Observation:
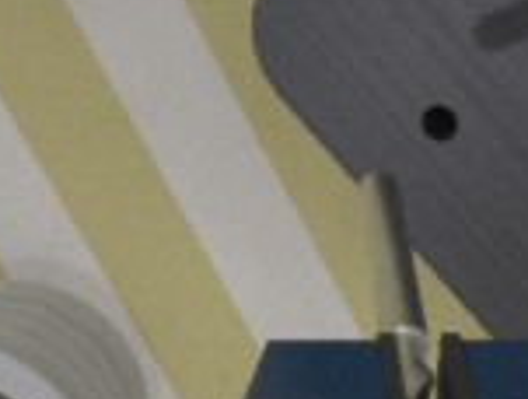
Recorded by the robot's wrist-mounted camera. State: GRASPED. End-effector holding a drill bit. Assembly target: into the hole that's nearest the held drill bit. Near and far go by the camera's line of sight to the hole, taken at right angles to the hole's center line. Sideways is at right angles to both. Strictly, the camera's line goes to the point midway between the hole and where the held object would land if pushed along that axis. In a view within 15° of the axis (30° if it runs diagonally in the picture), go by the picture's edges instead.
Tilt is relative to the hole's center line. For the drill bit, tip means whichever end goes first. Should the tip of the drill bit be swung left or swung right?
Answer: It should be swung right.

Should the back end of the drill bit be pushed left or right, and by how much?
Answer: Left, 18°

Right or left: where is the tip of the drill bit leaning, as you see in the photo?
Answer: left

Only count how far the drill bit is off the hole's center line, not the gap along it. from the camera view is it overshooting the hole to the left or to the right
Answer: to the left

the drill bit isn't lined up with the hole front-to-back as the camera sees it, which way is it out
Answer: forward, toward the camera

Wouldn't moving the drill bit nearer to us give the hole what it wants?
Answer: No
